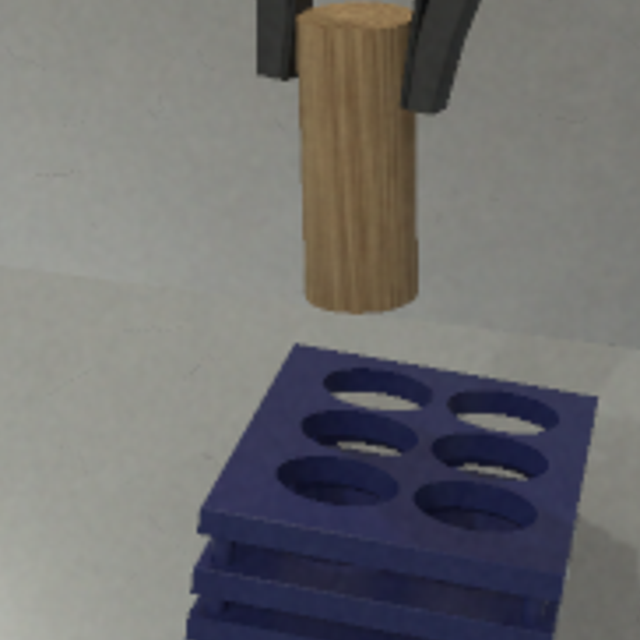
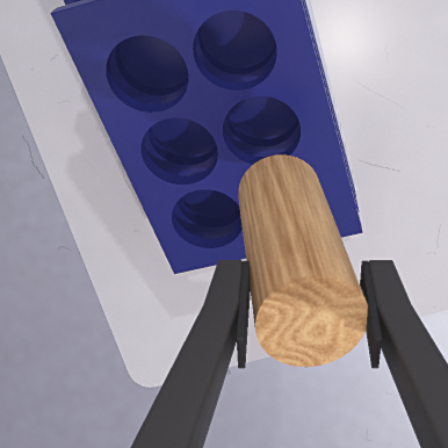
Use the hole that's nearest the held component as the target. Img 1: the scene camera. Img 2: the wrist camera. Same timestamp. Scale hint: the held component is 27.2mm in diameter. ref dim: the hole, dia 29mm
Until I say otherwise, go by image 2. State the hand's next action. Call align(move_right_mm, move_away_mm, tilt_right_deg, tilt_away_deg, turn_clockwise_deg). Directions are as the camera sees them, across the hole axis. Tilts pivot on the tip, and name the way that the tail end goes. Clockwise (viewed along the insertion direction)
align(-7.0, -5.3, -7, 6, 0)
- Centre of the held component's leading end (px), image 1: (361, 293)
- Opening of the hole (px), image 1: (359, 432)
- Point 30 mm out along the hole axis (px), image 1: (376, 315)
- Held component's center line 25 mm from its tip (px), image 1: (359, 193)
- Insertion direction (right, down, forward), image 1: [-0.11, 0.89, 0.43]
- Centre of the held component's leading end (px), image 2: (279, 192)
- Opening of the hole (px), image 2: (261, 131)
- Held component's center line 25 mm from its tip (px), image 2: (289, 231)
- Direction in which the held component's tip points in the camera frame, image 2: [-0.12, -0.43, 0.90]
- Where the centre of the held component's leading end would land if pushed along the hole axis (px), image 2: (280, 145)
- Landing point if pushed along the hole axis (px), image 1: (344, 418)
